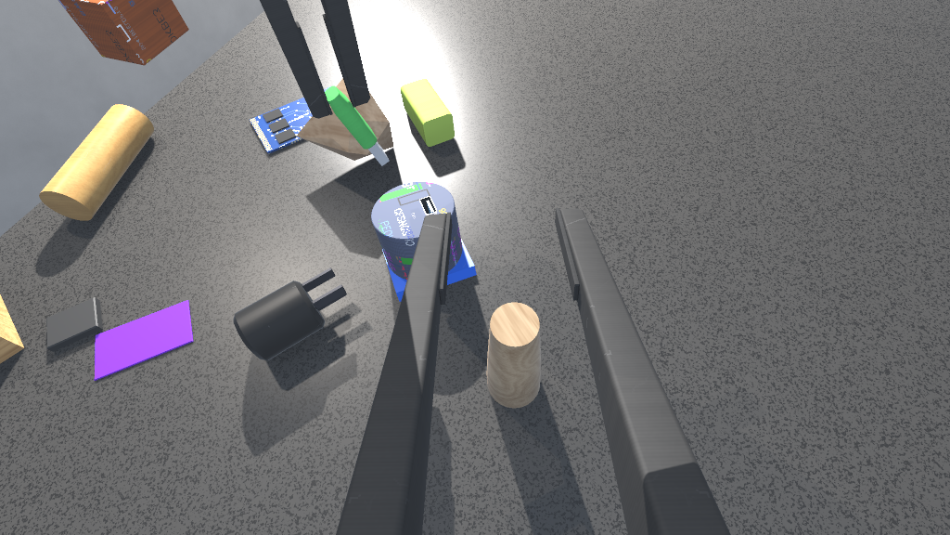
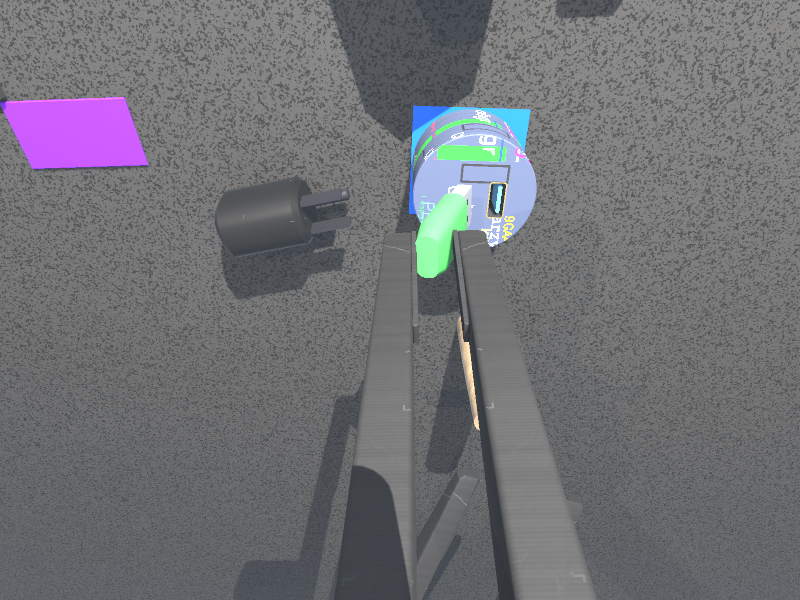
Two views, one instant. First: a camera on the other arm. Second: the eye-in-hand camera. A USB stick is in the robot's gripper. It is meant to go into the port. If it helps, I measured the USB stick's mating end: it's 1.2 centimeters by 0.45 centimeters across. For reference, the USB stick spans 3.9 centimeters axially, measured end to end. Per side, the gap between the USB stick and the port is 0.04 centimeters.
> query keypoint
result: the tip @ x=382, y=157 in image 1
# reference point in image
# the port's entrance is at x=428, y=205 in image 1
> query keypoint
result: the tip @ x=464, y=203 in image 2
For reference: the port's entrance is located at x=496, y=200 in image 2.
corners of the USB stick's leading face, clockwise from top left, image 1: x=375, y=154, x=382, y=149, x=389, y=161, x=382, y=166
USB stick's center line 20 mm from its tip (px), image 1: x=357, y=126
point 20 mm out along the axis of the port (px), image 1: x=420, y=174
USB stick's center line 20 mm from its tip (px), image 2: x=446, y=228
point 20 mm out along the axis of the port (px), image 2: x=504, y=224
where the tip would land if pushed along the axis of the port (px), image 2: x=457, y=171
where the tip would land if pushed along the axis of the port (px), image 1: x=396, y=201

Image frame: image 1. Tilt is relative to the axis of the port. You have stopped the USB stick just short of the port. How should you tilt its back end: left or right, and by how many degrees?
Right, 19°

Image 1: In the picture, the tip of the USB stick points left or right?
right

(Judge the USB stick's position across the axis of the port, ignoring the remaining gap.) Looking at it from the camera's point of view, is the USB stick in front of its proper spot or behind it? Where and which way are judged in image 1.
behind

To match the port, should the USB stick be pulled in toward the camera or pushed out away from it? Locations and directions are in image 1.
Pulled in

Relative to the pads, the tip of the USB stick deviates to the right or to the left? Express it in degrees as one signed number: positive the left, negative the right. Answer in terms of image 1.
-19

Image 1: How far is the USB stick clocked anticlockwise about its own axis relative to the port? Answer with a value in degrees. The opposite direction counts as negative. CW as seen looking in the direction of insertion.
5

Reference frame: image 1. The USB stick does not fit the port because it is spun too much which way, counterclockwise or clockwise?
counterclockwise
